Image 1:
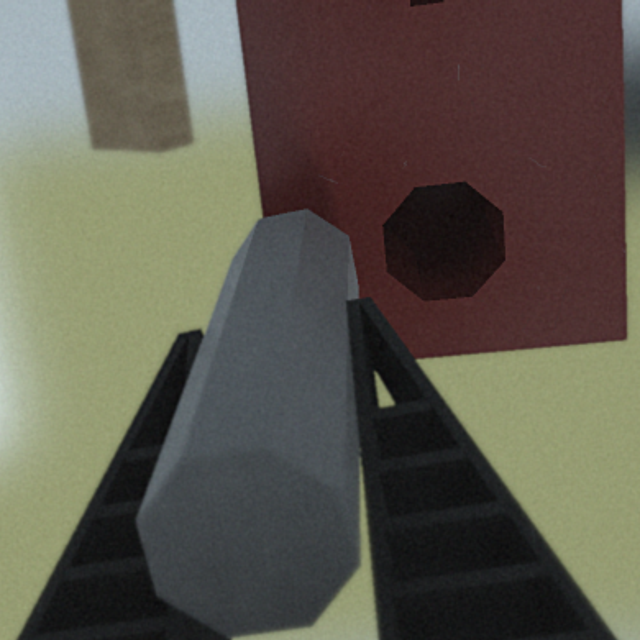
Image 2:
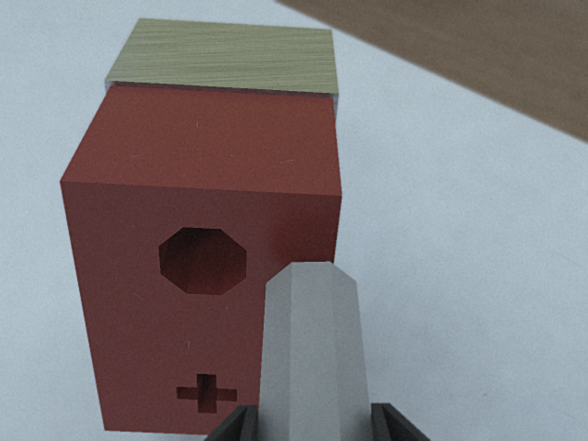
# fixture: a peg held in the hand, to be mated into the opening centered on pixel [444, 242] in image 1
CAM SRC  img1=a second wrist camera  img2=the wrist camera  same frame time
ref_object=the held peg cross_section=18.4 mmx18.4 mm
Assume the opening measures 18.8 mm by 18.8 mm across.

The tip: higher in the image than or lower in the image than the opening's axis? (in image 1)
Lower

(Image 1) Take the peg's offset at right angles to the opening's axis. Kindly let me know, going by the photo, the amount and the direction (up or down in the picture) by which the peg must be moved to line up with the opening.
Up, 2.9 mm
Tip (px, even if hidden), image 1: [295, 270]
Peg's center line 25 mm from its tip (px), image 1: [286, 320]
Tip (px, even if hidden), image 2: [311, 294]
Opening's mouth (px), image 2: [203, 262]
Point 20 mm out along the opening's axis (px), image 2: [190, 329]
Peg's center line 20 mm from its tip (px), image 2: [313, 369]
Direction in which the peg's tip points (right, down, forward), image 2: [0.01, -0.59, 0.81]
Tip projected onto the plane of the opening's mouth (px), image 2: [310, 268]
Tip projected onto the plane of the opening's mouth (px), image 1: [297, 256]
